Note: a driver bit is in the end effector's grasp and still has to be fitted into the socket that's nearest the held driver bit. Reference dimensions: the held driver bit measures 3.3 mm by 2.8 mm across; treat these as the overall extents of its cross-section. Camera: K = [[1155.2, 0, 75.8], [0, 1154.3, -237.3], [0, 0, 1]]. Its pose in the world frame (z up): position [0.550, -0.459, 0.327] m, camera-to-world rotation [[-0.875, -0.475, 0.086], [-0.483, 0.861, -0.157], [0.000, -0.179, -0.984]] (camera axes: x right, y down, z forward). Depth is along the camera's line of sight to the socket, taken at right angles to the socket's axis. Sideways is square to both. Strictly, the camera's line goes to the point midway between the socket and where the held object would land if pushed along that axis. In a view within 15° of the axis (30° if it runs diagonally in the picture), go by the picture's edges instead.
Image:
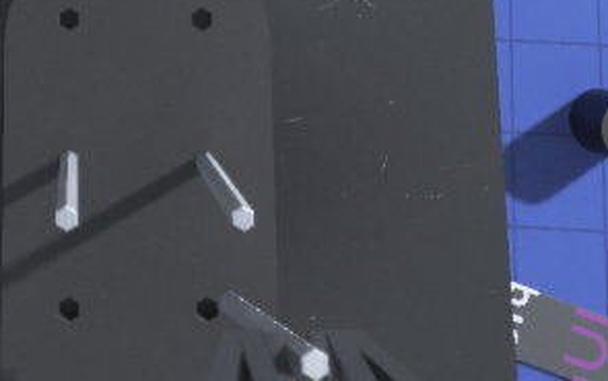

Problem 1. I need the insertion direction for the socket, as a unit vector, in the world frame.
[0.00, 0.00, -1.00]

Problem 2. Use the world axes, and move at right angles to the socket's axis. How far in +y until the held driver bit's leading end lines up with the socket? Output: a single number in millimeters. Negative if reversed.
+7

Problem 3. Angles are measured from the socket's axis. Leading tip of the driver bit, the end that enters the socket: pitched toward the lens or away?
Away

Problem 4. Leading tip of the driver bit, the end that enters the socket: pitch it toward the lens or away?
Toward the lens

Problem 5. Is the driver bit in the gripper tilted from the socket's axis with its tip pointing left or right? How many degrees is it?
Left, 6 degrees

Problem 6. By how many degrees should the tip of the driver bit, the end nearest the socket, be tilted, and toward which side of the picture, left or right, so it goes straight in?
6° to the right

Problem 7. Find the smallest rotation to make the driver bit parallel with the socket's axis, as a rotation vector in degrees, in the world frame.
[-8, -1, 0]

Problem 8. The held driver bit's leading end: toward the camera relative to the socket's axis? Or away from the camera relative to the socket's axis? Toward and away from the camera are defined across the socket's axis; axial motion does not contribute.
Toward

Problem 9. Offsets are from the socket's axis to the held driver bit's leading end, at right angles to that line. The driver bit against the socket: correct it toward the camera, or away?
away

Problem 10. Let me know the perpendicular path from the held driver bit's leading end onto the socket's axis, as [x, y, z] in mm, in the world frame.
[-3.4, 7.3, 0.0]

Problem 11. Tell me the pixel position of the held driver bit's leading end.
(229, 302)

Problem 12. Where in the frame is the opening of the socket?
(207, 310)

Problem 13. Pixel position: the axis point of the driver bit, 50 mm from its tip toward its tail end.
(312, 363)

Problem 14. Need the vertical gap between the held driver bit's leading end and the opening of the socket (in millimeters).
26 mm

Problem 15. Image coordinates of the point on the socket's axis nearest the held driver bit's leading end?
(227, 361)

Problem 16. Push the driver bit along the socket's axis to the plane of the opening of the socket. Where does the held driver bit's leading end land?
(209, 259)
